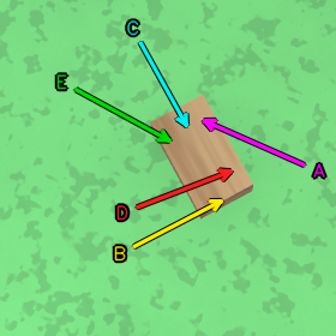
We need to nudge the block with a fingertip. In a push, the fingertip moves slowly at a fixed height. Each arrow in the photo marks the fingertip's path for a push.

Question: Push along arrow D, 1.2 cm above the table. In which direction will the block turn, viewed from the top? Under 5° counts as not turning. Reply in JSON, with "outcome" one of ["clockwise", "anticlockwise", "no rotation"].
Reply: {"outcome": "anticlockwise"}
